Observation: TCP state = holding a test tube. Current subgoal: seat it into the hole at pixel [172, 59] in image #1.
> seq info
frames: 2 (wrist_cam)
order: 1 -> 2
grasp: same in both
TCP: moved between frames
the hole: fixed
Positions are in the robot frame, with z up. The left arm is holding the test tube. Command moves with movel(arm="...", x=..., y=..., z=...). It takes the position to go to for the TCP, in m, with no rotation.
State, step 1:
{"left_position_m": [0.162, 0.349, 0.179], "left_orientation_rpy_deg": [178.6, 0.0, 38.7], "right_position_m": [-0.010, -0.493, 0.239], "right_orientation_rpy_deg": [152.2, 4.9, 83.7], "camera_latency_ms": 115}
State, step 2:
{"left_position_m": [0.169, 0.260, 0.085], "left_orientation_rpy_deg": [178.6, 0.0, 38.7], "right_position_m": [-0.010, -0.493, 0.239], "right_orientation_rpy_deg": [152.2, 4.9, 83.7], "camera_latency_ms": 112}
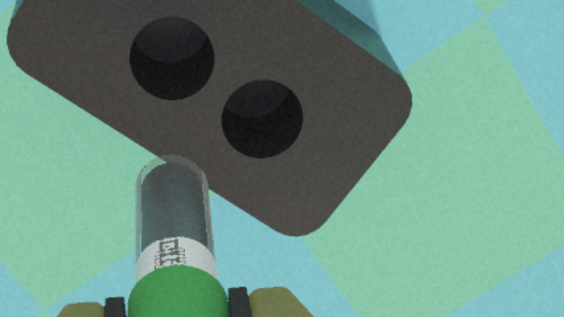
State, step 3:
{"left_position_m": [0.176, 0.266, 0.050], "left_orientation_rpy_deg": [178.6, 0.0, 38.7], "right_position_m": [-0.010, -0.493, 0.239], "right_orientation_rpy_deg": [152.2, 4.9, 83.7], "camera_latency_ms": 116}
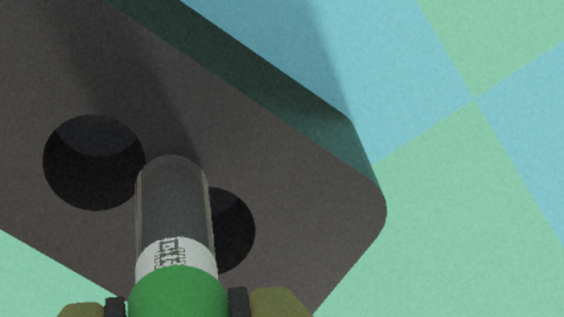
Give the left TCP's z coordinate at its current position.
0.050 m
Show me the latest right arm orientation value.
[152.2, 4.9, 83.7]
